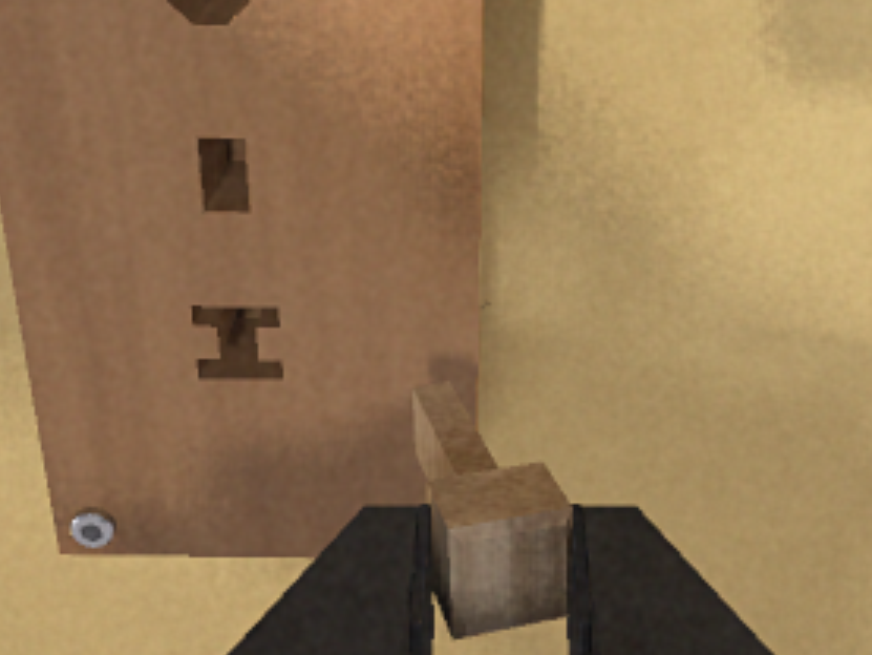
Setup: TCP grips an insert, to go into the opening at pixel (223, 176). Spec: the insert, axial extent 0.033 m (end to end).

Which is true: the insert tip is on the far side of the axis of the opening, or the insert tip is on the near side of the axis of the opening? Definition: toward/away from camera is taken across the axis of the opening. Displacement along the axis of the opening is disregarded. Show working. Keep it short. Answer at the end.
Tip at [431, 415], opening at [223, 176]
Gap along the axis ≈ 14.2 mm
Pushed straight in, it lands at [436, 347]
Its miss has a component of 119.2 px to the far side
Scale that way ≈ 7.17 px/mm
Offset = 119.2 / 7.17 = 16.6 mm
Final answer: far side
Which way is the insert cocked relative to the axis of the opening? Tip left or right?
left
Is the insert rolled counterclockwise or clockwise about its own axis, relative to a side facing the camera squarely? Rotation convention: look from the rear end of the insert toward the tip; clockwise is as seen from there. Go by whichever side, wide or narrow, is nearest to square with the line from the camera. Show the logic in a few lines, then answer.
Across its tip, its midline runs from [416, 417] to [446, 413]
Square to the camera, that would run from [417, 422] to [444, 408]
So it's rolled about 22° clockwise
Final answer: clockwise
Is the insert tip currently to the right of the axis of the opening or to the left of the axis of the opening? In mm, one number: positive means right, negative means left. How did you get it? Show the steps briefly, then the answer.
Tip at [431, 415], opening at [223, 176]
Gap along the axis ≈ 14.2 mm
Pushed straight in, it lands at [436, 347]
Its miss has a component of 246.4 px right
Scale that way ≈ 8.33 px/mm
Offset = 246.4 / 8.33 = 29.6 mm
Final answer: +29.6
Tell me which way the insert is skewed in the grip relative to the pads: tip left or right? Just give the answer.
left
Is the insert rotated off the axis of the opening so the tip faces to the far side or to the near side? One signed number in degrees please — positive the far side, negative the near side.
+13
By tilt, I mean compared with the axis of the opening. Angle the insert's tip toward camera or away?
toward
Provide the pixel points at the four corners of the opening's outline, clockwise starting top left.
[197, 139], [244, 140], [249, 212], [203, 212]
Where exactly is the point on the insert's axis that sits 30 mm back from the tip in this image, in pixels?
[505, 559]
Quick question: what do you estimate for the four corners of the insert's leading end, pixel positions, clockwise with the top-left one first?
[415, 388], [445, 383], [447, 442], [417, 447]
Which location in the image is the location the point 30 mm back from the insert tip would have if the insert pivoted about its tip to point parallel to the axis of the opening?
[415, 608]
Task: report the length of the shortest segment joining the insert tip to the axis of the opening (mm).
33.9 mm
